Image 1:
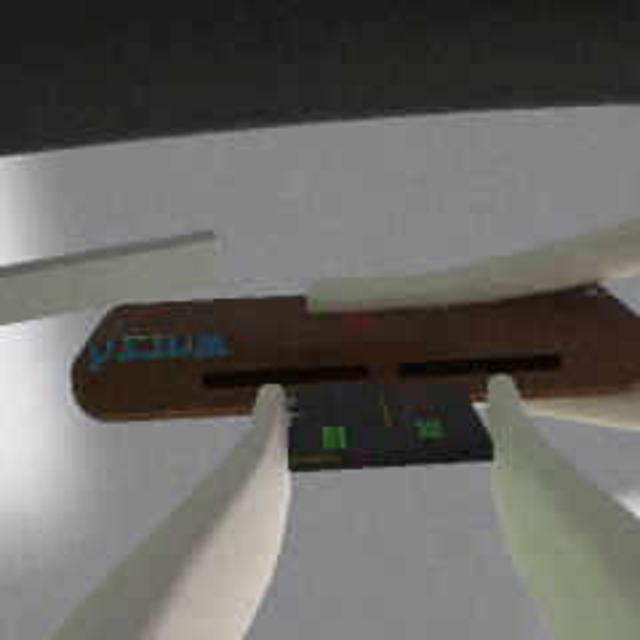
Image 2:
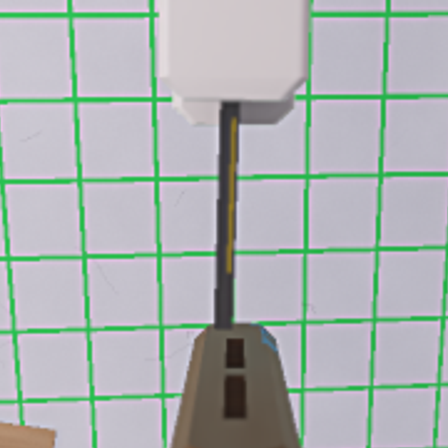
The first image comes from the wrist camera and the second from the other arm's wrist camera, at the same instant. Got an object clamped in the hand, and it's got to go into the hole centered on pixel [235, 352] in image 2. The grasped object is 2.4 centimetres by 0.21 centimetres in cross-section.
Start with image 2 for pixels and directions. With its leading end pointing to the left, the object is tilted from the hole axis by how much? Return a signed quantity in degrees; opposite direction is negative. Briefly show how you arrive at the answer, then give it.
Leading end at (224, 315)
20 mm back along its center line: (229, 140)
If it were straight, that would be at (222, 140)
The difference has a component of 6.5 px to the right
At about 8.78 px/mm, that's 6.5 / 8.78 = 0.7 mm
Its rear end leans asin(0.7 / 20) = 2° that way, so its leading end points to the left
Answer: 2
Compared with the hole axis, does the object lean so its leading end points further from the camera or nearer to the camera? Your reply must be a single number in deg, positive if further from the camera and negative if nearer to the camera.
0
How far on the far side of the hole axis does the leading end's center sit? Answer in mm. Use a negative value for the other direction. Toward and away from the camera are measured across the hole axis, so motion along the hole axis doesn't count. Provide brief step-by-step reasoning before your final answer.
Image 2: leading end at (224, 315), hole at (235, 352)
Image 1: leading end at (375, 392), hole at (285, 376)
Let g be the gap along the axis, d the offset away from image 2's camera, and s the offset to the right in image 2
s ≈ -1.3 mm
In image 2 it looks 4.3 mm out along the axis: 0.99 g + 0.16 d = 4.3
In image 1 it looks 12.6 mm across the axis (right is positive): -1.0 d - 0.1 s = 12.6
Solving: g = 6.4 mm, d = -12.5 mm
Answer: -12.5
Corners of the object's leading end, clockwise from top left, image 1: (289, 389), (459, 380), (460, 394), (290, 404)
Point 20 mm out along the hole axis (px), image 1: (284, 417)
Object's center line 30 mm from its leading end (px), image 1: (390, 453)
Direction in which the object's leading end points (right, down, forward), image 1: [-0.07, -0.26, 0.96]
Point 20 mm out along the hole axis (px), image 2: (234, 194)
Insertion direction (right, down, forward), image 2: [0.00, 0.96, 0.26]
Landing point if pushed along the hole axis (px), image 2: (224, 369)
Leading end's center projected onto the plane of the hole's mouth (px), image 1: (372, 380)
